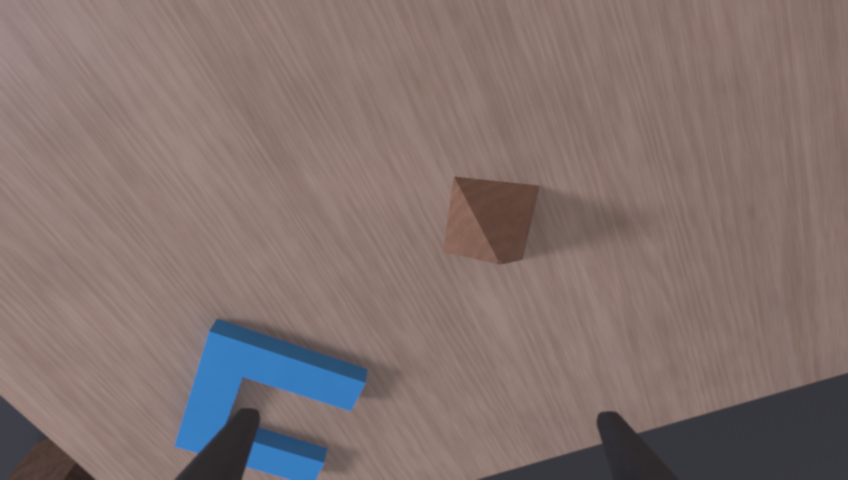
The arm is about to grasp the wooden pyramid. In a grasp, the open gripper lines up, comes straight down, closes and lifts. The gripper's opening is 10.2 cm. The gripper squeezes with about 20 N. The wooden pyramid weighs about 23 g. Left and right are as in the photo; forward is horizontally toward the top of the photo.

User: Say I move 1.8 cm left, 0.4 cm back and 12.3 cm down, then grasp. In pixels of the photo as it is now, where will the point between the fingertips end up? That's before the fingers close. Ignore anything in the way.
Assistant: (394, 236)

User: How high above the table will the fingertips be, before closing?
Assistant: 3.0 cm

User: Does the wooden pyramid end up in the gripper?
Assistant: No.

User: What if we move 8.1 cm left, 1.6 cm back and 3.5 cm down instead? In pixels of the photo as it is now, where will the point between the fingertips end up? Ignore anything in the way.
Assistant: (214, 375)

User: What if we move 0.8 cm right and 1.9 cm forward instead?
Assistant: (455, 367)

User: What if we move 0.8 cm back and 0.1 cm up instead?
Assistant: (427, 438)

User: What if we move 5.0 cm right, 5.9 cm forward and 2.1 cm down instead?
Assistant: (604, 209)
